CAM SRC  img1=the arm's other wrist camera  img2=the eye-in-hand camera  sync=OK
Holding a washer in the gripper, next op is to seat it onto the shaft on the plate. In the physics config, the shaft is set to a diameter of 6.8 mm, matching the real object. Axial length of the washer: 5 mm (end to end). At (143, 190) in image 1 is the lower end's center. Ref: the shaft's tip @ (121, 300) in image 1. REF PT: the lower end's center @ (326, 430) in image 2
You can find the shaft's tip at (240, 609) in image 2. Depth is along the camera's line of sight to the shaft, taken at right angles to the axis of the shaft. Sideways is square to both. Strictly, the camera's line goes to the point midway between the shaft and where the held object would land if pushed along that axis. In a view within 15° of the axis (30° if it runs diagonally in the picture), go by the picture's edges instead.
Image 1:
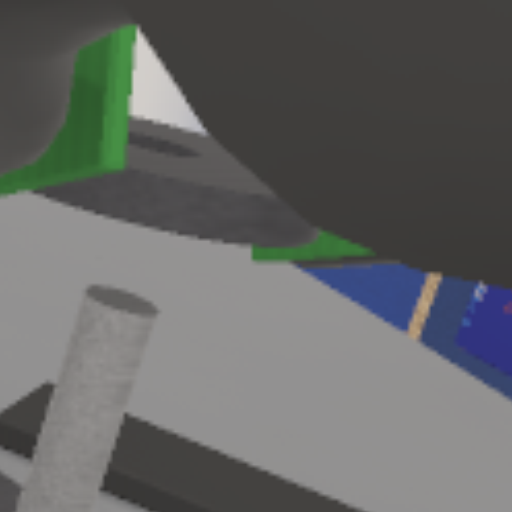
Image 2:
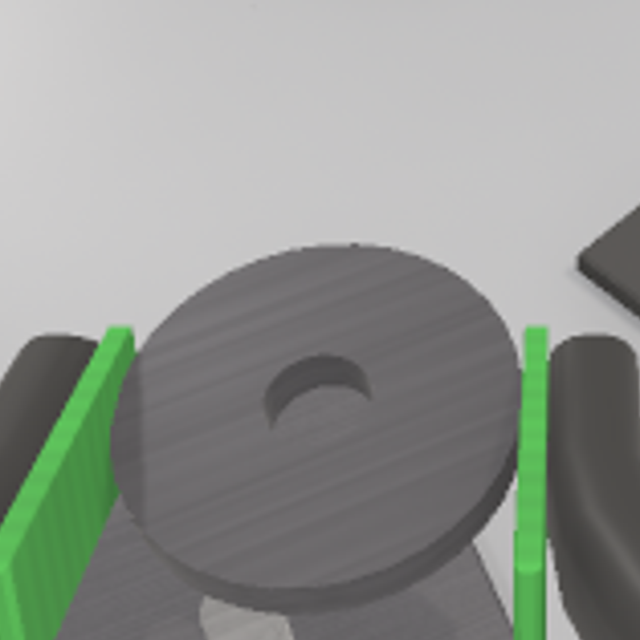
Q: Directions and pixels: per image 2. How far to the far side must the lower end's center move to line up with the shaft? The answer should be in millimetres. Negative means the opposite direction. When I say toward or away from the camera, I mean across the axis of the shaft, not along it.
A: -9.9

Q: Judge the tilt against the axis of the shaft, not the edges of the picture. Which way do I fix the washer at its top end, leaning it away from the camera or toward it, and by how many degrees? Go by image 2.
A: Toward the camera, 3°

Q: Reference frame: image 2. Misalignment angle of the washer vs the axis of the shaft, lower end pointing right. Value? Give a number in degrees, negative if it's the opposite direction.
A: 1

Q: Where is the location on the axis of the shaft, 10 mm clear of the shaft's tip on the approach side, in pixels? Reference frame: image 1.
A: (155, 193)

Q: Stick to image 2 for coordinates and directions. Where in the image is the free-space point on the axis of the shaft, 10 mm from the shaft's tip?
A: (219, 555)

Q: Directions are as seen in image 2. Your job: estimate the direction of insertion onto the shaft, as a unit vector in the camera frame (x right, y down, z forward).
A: [0.00, 0.67, 0.74]

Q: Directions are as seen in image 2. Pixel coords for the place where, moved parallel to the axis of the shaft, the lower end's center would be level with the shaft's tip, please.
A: (335, 471)

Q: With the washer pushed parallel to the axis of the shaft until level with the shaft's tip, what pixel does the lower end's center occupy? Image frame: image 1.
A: (122, 259)

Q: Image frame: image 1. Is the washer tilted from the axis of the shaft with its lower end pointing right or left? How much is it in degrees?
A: Right, 3°

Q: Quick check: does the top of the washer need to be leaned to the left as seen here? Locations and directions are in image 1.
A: No.
